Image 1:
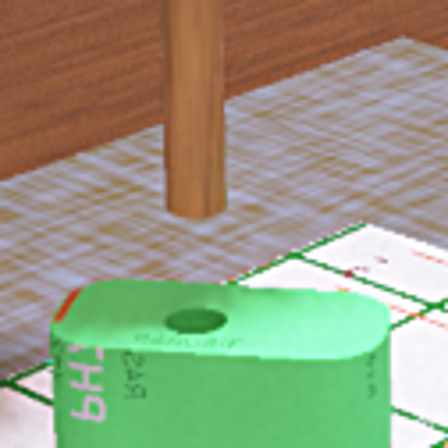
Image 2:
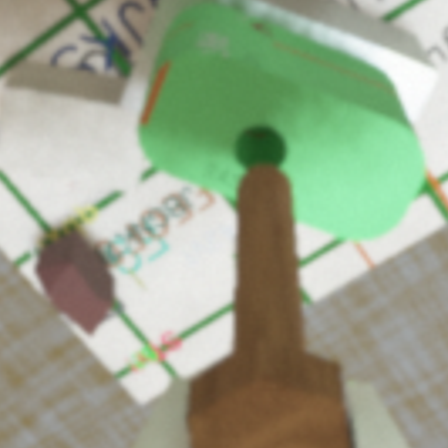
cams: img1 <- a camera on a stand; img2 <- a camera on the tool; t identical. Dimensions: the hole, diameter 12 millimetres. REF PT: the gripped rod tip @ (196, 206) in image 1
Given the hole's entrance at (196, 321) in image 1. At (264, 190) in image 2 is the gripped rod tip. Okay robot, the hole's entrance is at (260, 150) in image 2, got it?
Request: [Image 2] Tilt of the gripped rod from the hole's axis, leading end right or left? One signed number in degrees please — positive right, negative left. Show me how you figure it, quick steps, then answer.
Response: Leading end at (264, 190)
50 mm back along its center line: (268, 309)
If it were straight, that would be at (268, 309)
The difference has a component of 0.0 px left
At about 6.18 px/mm, that's 0.0 / 6.18 = 0.0 mm
Its back end leans asin(0.0 / 50) = 0° that way
=> 0
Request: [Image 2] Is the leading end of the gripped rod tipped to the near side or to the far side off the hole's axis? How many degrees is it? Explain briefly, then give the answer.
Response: Leading end at (264, 190)
50 mm back along its center line: (268, 309)
If it were straight, that would be at (268, 309)
The difference has a component of 0.0 px to the near side
At about 5.36 px/mm, that's 0.0 / 5.36 = 0.0 mm
Its back end leans asin(0.0 / 50) = 0° that way
=> 0°
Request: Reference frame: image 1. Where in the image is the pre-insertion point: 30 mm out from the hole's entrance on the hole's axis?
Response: (191, 173)
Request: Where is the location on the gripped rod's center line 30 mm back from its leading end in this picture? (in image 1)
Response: (192, 54)
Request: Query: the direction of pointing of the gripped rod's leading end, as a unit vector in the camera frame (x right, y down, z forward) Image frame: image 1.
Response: [0.00, 0.96, 0.27]
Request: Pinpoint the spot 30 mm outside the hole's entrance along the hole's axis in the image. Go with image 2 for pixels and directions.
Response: (261, 203)
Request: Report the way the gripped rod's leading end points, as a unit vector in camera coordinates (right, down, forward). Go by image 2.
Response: [0.03, -0.55, 0.83]
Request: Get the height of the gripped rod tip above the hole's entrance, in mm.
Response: 23.3 mm
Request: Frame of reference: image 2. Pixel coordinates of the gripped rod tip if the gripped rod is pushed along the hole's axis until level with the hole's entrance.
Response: (263, 150)
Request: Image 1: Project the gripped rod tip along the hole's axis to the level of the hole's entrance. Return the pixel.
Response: (199, 321)
